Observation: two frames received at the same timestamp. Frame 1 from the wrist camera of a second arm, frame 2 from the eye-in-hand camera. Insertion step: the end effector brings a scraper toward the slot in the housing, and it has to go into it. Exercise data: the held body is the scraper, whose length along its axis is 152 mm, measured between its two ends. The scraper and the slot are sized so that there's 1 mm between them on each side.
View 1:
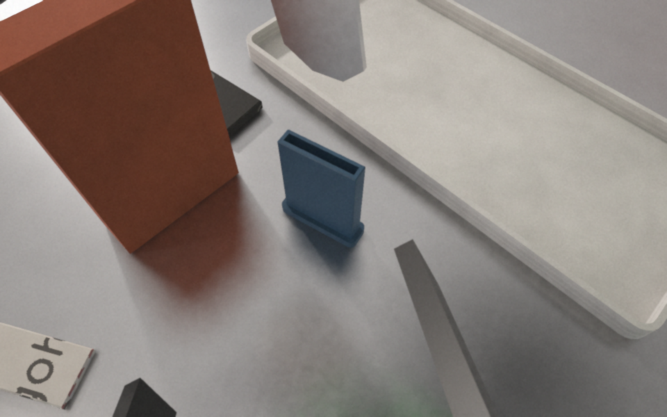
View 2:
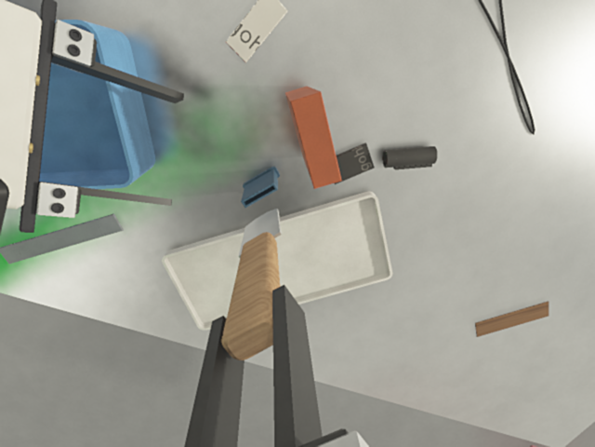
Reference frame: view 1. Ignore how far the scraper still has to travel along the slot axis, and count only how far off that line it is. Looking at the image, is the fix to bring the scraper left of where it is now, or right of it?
The fix is to bring it left.
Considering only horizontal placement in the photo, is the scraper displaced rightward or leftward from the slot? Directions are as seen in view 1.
It's displaced rightward.
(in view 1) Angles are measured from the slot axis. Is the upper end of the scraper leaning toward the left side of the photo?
Yes
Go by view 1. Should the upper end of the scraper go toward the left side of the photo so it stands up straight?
No
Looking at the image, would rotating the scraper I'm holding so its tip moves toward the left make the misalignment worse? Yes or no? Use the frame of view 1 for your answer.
No
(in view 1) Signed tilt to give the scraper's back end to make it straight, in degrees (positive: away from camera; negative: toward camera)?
+3.2°
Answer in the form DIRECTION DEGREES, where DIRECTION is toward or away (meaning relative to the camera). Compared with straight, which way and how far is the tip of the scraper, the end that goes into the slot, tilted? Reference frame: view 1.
away 3.2
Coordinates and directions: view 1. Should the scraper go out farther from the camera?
No
